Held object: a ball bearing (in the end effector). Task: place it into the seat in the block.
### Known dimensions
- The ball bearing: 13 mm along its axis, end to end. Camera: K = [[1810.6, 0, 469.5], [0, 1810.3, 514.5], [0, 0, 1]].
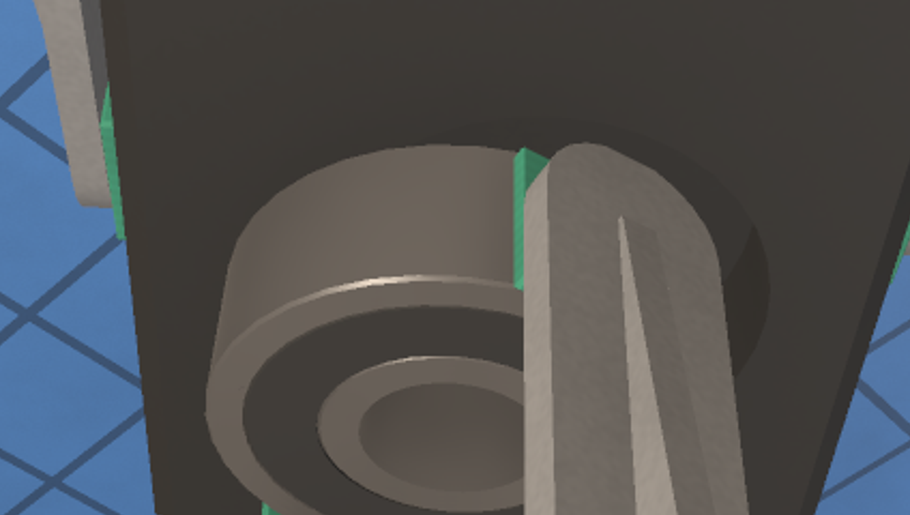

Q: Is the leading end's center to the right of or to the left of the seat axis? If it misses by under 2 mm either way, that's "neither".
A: left
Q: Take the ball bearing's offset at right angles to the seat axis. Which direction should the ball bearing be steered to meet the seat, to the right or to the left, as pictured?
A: It should be steered to the right.
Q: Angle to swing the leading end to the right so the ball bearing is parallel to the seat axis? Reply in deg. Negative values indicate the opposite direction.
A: -2.9
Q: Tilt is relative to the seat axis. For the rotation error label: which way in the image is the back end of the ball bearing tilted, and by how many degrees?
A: Left, 2.9°
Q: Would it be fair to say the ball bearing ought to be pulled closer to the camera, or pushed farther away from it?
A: pushed
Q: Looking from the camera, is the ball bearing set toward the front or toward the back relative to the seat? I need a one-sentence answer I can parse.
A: It is set toward the front.
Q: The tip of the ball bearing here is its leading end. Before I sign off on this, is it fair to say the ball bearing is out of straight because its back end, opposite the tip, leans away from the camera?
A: Yes
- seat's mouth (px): (534, 306)
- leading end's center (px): (463, 313)
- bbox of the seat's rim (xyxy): [303, 117, 769, 462]
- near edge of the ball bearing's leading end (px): (458, 145)
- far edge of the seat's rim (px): (530, 462)
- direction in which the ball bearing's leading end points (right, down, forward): [0.06, -0.84, 0.54]
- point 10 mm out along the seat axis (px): (535, 386)
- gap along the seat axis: 4.6 mm
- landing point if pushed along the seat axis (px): (464, 277)
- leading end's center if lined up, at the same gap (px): (535, 342)
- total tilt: 8.0 degrees
